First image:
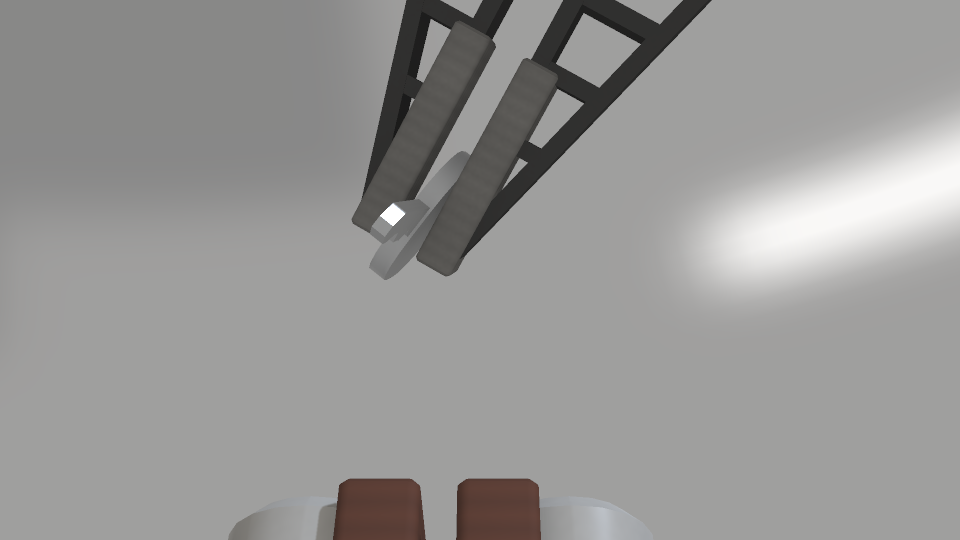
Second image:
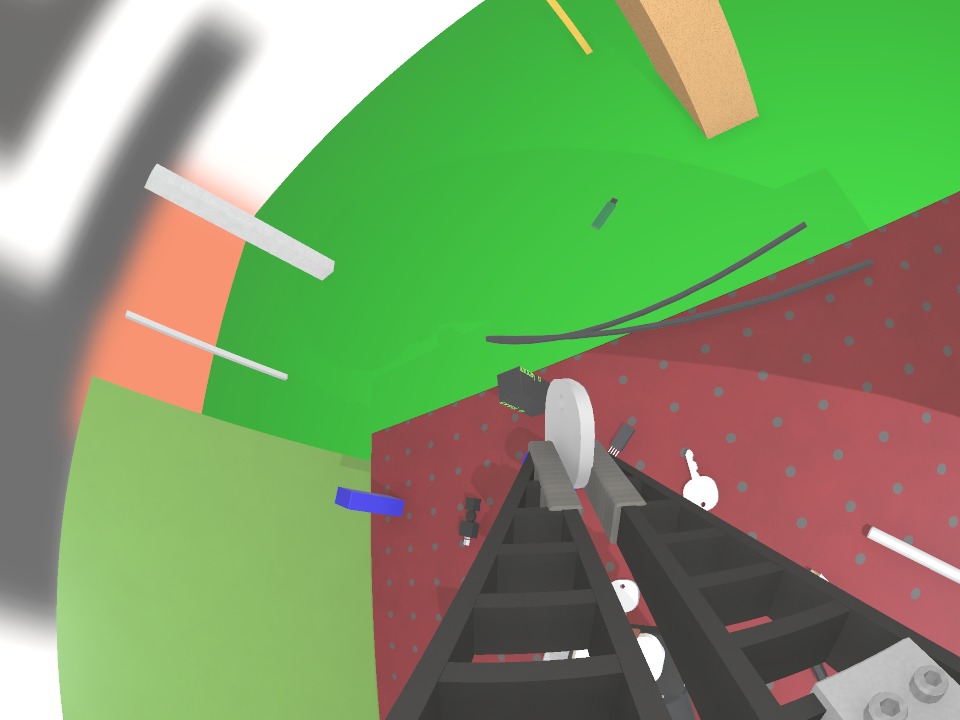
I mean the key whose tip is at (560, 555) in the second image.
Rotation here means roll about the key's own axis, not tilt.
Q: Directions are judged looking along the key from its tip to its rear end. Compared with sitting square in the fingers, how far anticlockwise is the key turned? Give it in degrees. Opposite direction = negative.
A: -9.1
